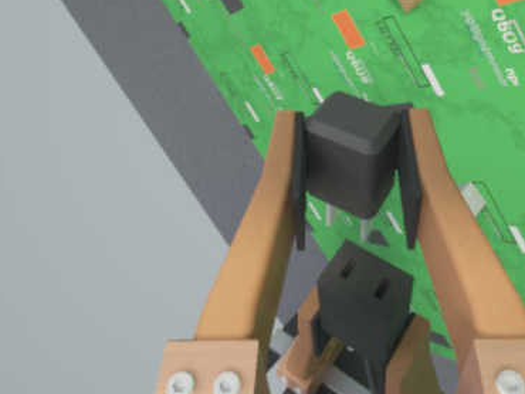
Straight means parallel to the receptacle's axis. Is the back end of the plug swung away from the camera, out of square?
Yes

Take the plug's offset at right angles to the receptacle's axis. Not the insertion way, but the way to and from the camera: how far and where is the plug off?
13.4 mm too far from the camera

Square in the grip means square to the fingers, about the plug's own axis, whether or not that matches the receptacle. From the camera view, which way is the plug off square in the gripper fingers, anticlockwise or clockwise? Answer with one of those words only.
clockwise

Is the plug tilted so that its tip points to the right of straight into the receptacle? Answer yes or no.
no

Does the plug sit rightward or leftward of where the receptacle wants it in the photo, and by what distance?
Leftward, 5.2 mm

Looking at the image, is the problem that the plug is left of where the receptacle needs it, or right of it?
It's left of it.

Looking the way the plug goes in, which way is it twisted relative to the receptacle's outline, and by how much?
Counterclockwise, 4°
